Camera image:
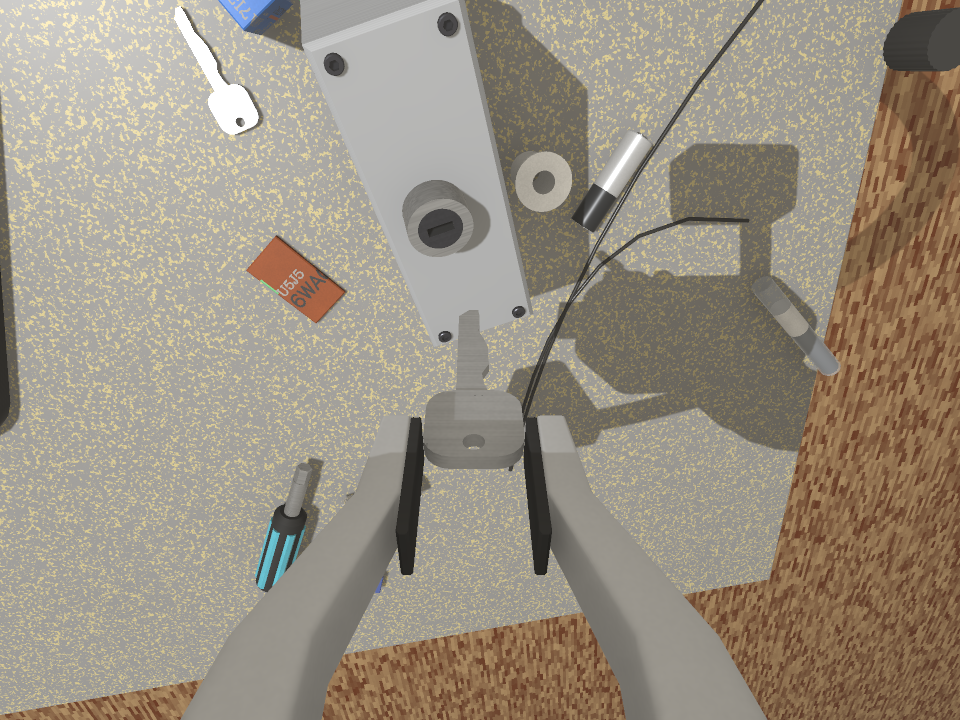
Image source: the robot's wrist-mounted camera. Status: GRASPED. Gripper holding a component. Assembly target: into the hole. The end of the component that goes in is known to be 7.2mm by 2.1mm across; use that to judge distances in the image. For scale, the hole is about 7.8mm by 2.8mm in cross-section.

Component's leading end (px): [473, 313]
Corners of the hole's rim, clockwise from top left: [426, 229], [452, 220], [454, 228], [429, 237]
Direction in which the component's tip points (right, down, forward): [0.00, -0.59, 0.81]
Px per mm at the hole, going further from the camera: 3.0
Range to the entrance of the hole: 16.6 cm
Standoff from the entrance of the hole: 35.7 mm
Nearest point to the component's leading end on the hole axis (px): [466, 309]
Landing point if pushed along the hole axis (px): [447, 233]

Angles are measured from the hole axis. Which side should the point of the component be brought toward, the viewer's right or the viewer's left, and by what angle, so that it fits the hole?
The viewer's left, 9°

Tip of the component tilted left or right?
Right

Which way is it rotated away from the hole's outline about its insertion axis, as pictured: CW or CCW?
CW

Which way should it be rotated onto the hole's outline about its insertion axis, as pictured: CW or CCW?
CCW

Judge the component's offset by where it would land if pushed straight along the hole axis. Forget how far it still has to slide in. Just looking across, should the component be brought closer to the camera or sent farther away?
closer

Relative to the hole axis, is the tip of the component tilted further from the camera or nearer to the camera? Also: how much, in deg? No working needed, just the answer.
Further, 14°

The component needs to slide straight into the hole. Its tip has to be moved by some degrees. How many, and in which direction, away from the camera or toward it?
14 degrees, toward the camera.
